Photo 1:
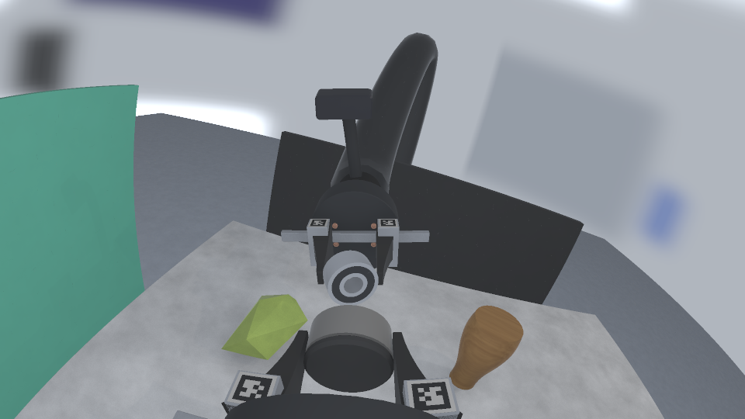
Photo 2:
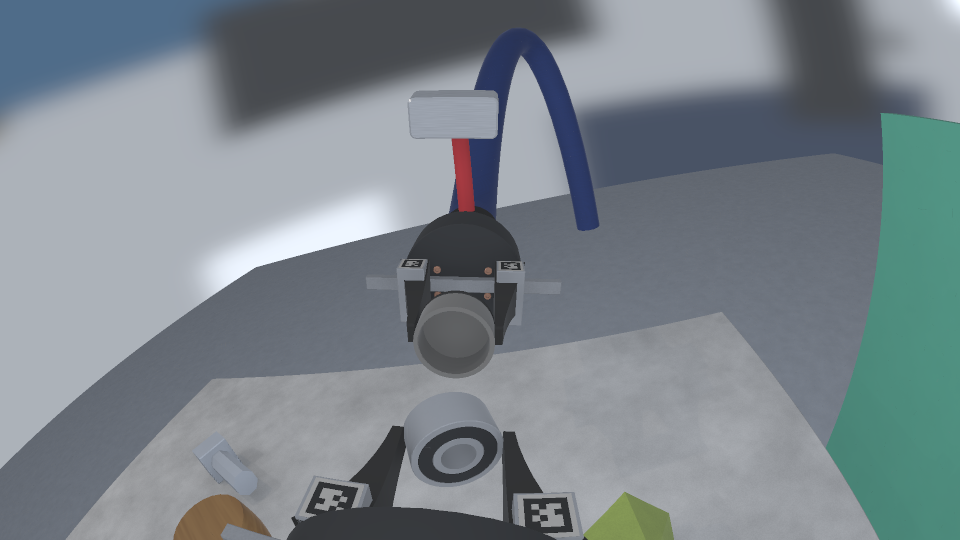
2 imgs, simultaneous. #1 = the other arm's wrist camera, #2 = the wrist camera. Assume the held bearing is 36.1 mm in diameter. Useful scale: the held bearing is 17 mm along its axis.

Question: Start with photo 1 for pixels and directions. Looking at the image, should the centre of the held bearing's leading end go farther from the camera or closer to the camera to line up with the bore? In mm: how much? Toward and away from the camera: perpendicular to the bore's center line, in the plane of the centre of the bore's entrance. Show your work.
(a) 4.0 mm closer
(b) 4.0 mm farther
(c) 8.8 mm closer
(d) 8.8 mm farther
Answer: Photo 1: leading end at (353, 285), bore at (351, 334)
Photo 2: leading end at (447, 427), bore at (453, 344)
Let g be the gap along the axis, d the offset away from photo 1's camera, and s the offset to the right in photo 1
s ≈ -0.9 mm
In photo 1 it looks 33.8 mm out along the axis: 0.73 g - 0.68 d = 33.8
In photo 2 it looks 33.9 mm out along the axis: 0.49 g + 0.84 d + 0.22 s = 33.9
Solving: g = 54.5 mm, d = 8.8 mm
Answer: c
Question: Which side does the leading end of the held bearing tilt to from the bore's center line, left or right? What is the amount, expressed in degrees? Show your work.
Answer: Leading end at (353, 285)
10 mm back along its center line: (349, 277)
If it were straight, that would be at (354, 276)
The difference has a component of 4.7 px left
At about 1.41 px/mm, that's 4.7 / 1.41 = 3.3 mm
Its rear end leans asin(3.3 / 10) = 19° that way, so its leading end points right
Answer: Right, 19 degrees
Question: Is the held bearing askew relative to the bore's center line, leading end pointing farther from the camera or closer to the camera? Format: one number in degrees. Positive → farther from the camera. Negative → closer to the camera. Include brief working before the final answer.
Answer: Leading end at (353, 285)
10 mm back along its center line: (349, 277)
If it were straight, that would be at (354, 276)
The difference has a component of 0.7 px farther from the camera
At about 1.13 px/mm, that's 0.7 / 1.13 = 0.6 mm
Its rear end leans asin(0.6 / 10) = 3° that way, so its leading end points closer to the camera
Answer: -3
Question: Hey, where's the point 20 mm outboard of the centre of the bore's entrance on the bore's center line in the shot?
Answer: (352, 309)
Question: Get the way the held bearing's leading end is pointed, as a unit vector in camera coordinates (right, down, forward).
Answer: [0.33, 0.35, -0.88]
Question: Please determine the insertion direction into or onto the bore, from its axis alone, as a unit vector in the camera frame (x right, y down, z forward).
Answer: [0.00, 0.39, -0.92]
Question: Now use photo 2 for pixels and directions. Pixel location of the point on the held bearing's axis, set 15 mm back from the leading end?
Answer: (457, 452)
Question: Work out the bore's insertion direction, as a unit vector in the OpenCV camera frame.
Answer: [0.02, -0.31, 0.95]
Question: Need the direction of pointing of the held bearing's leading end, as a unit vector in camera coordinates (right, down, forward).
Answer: [-0.31, -0.32, 0.89]
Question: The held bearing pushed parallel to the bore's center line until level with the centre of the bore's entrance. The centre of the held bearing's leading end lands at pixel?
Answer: (457, 359)
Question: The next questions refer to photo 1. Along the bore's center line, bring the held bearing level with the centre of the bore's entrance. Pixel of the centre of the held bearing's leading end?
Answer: (348, 345)
